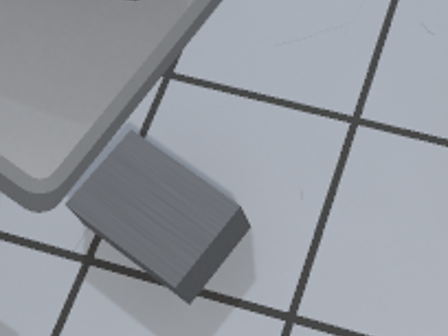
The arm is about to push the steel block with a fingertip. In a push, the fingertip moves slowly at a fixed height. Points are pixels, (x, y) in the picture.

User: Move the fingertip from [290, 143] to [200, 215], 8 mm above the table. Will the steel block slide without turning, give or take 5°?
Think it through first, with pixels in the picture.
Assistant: In the picture, it goes mostly left.
The center of mass is at [160, 215].
The push's line passes below the center of mass.
Pushing left, below the center of mass, turns it clockwise.
Answer: No
